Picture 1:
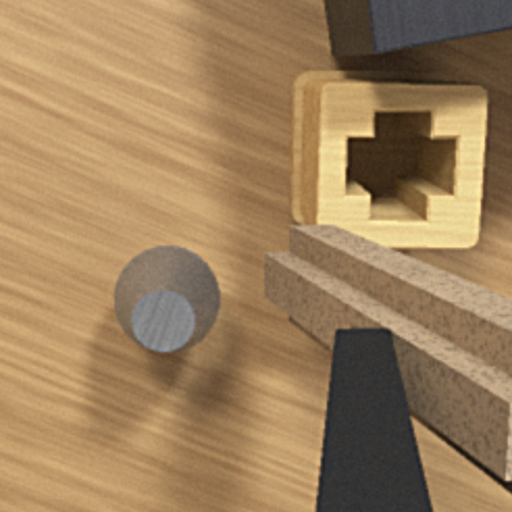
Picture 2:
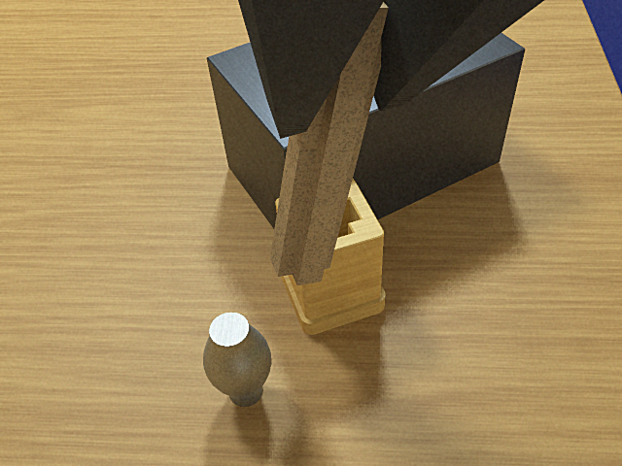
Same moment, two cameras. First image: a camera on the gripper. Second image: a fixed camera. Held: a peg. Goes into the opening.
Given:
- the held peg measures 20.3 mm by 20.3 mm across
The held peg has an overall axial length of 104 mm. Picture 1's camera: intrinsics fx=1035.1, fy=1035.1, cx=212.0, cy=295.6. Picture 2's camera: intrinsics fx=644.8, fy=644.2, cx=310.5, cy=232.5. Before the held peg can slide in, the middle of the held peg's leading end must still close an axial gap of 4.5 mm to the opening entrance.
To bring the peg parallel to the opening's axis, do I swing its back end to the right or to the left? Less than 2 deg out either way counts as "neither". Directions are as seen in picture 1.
left
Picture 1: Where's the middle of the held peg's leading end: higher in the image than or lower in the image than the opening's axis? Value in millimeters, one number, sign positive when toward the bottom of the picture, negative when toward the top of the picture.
22
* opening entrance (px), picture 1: (401, 167)
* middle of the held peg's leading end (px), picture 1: (310, 272)
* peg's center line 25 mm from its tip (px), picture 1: (351, 297)
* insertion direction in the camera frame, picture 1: [0.00, -0.22, 0.98]
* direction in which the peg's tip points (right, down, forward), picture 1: [-0.22, -0.20, 0.95]
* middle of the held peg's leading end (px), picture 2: (299, 263)
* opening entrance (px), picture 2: (328, 216)
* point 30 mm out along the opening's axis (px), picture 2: (325, 160)
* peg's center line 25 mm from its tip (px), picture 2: (310, 213)
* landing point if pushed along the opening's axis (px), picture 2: (300, 270)
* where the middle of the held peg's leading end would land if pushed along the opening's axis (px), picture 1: (308, 268)
